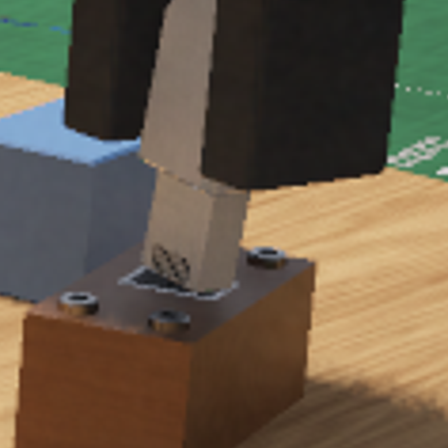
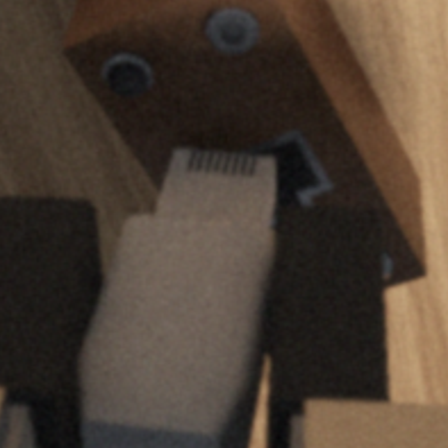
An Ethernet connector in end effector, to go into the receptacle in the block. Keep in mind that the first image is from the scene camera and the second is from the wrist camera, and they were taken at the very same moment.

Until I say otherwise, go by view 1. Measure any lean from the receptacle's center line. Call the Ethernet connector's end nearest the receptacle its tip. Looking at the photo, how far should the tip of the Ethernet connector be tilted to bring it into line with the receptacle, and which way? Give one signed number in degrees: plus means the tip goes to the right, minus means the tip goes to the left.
5°

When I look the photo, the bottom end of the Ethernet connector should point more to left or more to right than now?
right

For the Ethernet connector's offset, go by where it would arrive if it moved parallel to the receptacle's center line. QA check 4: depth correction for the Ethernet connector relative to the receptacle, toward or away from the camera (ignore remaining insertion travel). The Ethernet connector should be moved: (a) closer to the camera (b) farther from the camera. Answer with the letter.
b

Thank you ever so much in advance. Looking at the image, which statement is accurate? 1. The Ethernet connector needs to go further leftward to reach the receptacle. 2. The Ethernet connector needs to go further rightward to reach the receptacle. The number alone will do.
1

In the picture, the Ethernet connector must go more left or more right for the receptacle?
More left

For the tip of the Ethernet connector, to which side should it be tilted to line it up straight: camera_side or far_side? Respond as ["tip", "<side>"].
["tip", "camera_side"]

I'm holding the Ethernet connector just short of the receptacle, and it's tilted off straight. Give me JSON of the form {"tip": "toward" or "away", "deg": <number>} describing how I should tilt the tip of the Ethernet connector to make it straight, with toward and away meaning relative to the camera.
{"tip": "toward", "deg": 2}

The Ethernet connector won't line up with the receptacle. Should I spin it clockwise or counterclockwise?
Spin it 28° counterclockwise.

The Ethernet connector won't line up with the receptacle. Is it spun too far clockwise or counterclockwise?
It's spun 28° too far clockwise.
